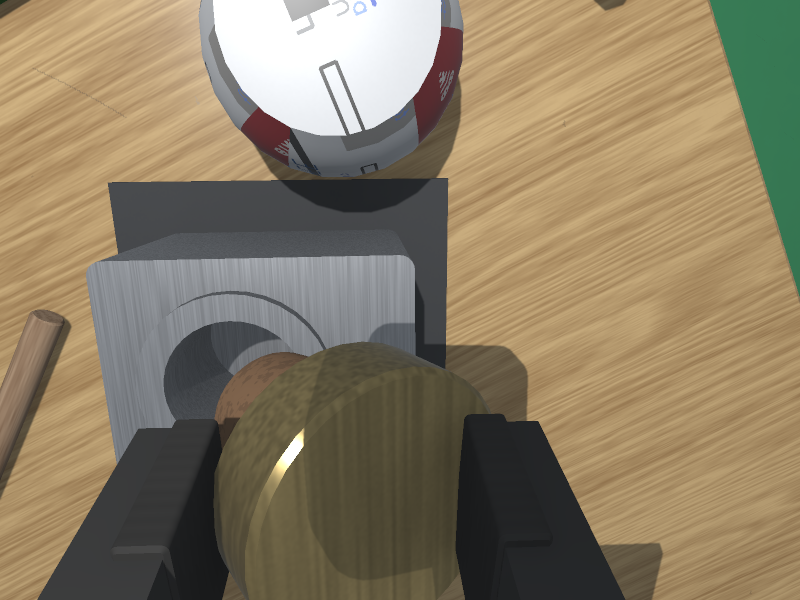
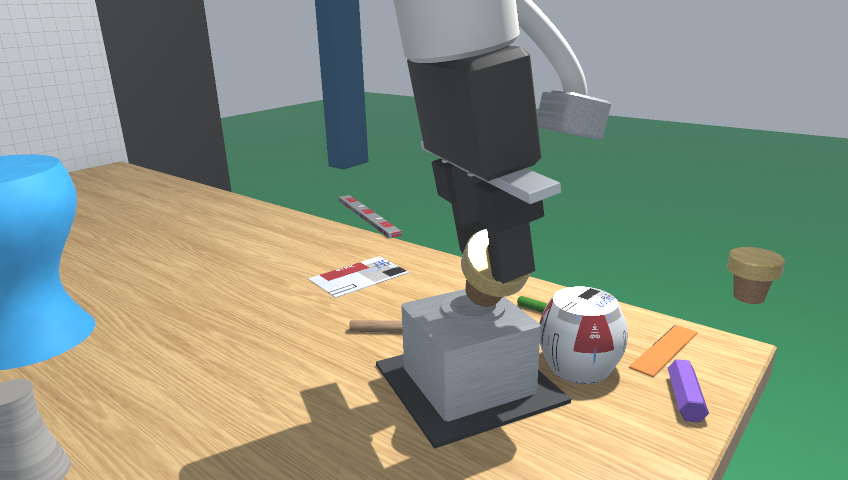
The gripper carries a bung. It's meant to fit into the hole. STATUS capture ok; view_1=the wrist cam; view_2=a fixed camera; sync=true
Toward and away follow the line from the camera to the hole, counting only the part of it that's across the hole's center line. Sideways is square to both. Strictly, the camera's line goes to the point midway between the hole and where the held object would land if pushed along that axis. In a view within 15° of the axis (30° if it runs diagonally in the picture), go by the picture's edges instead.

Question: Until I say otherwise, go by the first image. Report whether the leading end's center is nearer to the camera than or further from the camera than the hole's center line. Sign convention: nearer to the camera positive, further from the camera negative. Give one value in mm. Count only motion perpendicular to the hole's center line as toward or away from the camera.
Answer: 6

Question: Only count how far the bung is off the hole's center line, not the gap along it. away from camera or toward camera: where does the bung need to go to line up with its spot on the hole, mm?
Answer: away from camera, 6 mm

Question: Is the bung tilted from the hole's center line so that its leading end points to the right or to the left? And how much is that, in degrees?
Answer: left, 29°

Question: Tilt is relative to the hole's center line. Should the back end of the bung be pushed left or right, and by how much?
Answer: Left, 29°
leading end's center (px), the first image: (276, 411)
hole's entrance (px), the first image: (235, 388)
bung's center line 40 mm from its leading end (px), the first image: (392, 512)
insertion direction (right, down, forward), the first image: [-0.06, -0.26, 0.96]
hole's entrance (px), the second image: (473, 305)
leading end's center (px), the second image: (483, 291)
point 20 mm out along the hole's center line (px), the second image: (473, 278)
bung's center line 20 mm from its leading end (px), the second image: (491, 274)
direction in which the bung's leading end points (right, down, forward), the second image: [-0.19, 0.61, 0.77]
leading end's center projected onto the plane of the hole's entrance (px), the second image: (482, 311)
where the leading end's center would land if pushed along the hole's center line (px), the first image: (286, 381)

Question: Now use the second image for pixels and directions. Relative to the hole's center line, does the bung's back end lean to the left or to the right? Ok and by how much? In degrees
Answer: right, 14°

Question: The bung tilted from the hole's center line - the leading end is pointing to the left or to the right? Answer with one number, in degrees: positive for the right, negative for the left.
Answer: -14
